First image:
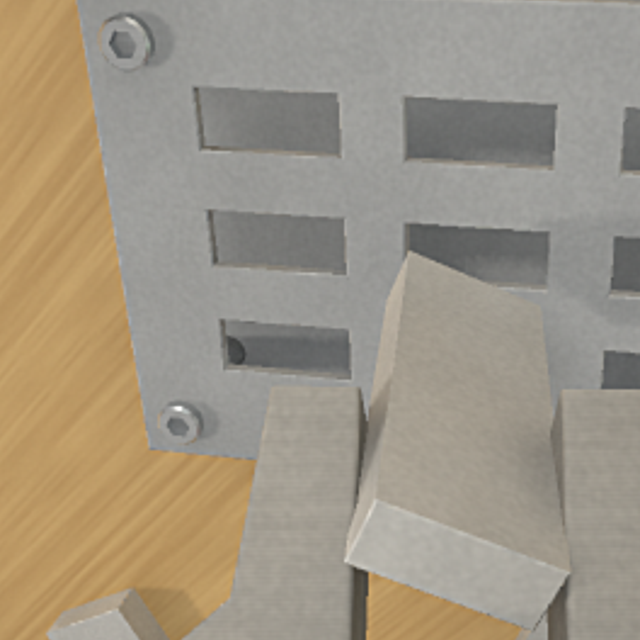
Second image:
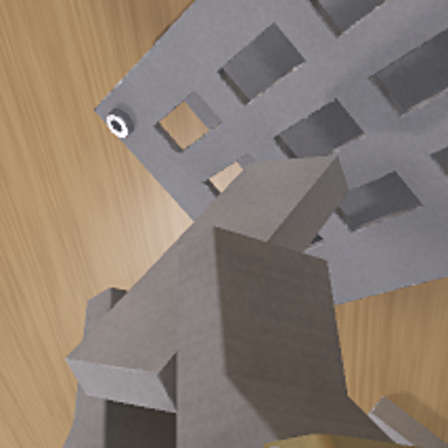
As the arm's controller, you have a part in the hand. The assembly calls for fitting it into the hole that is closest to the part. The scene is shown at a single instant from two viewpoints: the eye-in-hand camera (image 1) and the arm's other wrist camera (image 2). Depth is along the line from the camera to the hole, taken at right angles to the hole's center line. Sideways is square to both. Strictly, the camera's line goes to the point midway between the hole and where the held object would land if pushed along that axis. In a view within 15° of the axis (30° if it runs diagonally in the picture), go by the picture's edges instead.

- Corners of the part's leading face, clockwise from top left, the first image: (409, 249), (540, 305), (515, 352), (387, 299)
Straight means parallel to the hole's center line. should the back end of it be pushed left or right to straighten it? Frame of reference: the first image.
left
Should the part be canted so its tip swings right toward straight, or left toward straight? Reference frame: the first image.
Right
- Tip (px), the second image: (298, 175)
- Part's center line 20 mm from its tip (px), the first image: (461, 392)
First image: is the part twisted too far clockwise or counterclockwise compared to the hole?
clockwise
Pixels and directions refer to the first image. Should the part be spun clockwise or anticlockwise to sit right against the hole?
anticlockwise
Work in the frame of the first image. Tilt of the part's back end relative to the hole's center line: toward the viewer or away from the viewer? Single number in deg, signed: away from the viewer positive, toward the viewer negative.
-4
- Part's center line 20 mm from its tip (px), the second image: (232, 253)
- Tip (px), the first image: (463, 302)
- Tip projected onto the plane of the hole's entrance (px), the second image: (323, 147)
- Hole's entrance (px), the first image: (476, 257)
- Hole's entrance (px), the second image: (316, 137)
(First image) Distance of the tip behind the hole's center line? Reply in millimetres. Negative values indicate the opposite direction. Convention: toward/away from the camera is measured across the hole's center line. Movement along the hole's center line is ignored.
1.9
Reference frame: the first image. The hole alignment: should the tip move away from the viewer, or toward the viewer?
Toward
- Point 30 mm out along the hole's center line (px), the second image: (205, 263)
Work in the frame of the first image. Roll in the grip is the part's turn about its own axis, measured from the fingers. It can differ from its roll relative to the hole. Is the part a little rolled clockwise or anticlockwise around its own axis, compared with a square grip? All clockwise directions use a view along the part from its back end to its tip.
Clockwise
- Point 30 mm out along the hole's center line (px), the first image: (429, 393)
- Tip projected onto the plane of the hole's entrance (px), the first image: (473, 273)
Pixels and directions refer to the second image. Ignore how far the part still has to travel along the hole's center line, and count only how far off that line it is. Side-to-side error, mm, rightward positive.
1.8 mm
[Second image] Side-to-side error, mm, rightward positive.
1.8 mm
